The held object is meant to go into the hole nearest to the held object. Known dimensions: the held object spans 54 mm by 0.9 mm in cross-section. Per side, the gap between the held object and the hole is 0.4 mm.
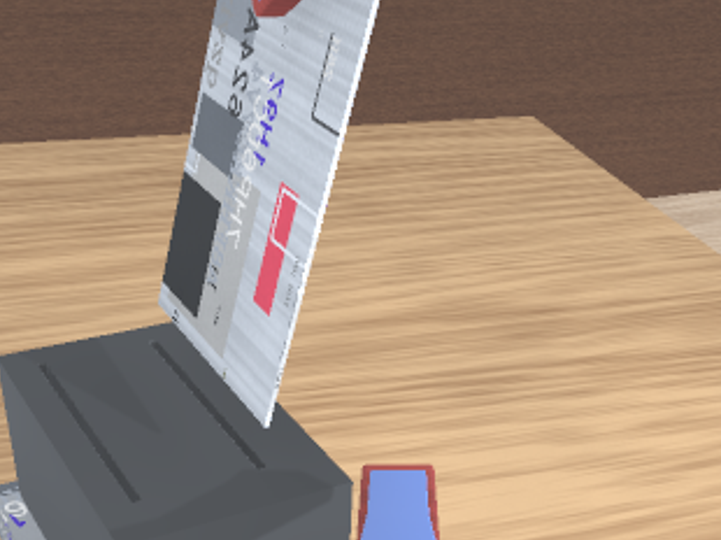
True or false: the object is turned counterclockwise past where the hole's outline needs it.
False
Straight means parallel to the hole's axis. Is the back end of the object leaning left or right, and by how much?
Right, 14.0°
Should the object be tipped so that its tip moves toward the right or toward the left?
Its tip should move toward the right.
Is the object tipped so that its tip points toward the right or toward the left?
Its tip points toward the left.
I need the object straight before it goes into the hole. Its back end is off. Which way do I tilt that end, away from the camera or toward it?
Toward the camera.
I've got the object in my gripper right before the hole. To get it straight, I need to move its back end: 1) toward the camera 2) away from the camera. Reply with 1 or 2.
1
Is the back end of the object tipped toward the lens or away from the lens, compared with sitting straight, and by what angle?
Away from the lens, 6.1°
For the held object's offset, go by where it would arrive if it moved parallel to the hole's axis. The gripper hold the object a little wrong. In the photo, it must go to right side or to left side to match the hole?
Left side
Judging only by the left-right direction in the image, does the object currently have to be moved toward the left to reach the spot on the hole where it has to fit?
Yes
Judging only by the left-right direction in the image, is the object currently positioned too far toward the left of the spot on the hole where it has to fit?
No
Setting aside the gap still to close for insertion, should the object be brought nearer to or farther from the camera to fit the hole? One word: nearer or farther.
farther
